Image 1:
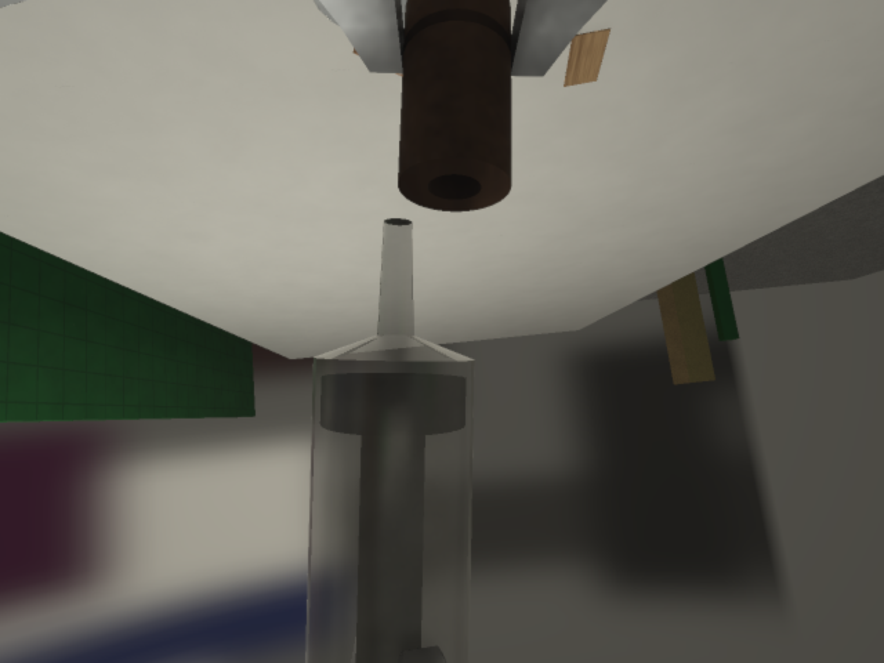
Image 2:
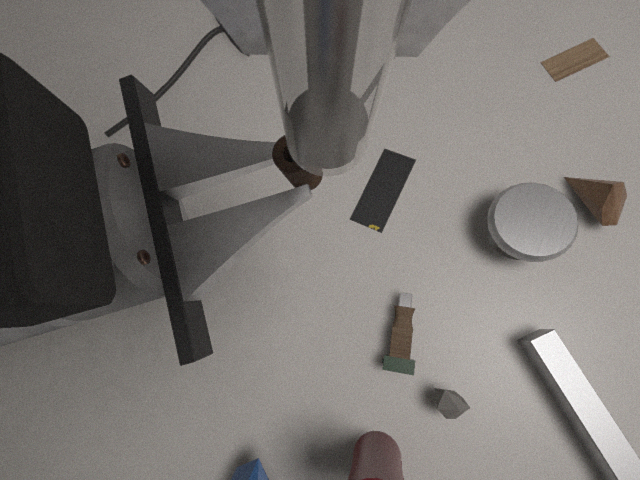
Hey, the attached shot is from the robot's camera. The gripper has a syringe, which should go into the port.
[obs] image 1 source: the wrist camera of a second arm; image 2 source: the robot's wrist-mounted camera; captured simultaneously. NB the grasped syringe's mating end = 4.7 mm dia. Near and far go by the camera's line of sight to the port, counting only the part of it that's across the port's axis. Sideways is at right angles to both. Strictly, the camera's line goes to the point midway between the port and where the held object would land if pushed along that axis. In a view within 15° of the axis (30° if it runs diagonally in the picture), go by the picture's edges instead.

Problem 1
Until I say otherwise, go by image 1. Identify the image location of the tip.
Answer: [398, 221]

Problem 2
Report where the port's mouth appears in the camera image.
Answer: [454, 187]

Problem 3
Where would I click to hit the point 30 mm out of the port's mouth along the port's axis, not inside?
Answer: [449, 461]

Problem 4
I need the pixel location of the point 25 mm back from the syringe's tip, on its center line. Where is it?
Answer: [393, 413]

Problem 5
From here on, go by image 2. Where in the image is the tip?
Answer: [326, 164]

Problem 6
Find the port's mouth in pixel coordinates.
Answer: [292, 152]

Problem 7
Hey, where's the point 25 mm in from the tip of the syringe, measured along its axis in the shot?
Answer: [327, 123]

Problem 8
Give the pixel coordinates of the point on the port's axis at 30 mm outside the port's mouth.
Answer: [261, 105]

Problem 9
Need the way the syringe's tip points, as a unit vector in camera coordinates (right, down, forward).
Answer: [0.00, 0.17, 0.99]

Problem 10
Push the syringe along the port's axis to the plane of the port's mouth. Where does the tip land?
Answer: [326, 164]

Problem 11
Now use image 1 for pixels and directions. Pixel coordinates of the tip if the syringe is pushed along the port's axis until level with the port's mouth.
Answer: [398, 219]

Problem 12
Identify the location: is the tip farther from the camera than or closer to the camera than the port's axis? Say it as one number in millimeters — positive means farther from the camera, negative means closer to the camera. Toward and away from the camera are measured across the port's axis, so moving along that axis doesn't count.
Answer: 9.4

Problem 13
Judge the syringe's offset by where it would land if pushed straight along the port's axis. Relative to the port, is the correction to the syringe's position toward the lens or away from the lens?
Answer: Toward the lens

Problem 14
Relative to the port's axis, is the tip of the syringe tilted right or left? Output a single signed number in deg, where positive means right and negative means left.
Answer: -1

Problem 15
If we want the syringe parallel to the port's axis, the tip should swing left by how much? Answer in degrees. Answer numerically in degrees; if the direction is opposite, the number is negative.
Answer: -1

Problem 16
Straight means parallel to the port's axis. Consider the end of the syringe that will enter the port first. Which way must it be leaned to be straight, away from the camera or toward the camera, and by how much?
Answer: Away from the camera, 9°

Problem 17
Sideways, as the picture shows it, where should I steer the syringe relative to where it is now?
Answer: Further right

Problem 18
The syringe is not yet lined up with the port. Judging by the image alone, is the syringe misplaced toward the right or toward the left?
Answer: Toward the left
